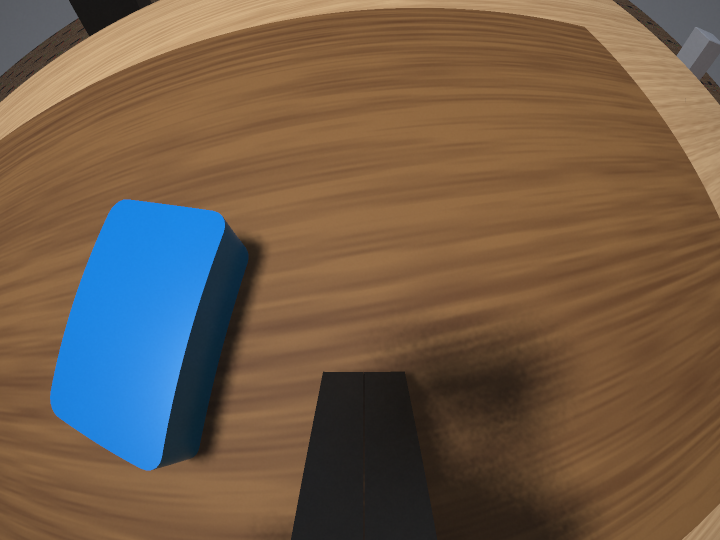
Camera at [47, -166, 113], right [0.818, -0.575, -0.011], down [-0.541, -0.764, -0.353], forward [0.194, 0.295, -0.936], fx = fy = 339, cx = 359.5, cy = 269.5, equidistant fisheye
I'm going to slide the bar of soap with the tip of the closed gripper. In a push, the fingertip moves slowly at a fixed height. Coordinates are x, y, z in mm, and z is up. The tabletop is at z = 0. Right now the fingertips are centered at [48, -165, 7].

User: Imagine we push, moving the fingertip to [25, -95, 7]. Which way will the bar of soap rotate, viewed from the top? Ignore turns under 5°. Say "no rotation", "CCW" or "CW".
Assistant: CCW

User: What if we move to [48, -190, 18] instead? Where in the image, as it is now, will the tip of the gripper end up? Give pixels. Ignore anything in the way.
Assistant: [414, 456]

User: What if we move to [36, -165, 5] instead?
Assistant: [333, 409]

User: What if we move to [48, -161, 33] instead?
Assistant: [353, 373]

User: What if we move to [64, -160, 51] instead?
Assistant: [417, 315]

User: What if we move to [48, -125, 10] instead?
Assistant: [292, 284]
